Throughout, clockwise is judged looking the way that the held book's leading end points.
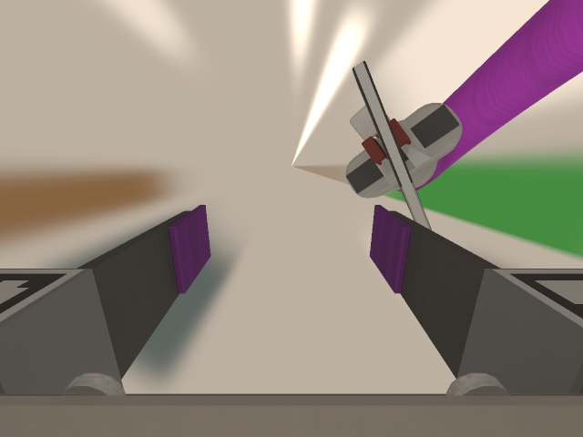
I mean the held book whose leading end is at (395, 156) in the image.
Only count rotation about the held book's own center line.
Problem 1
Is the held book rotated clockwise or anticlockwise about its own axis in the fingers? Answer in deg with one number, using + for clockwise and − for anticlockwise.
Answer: -12.8
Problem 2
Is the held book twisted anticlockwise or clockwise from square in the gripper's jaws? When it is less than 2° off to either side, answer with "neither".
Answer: Anticlockwise
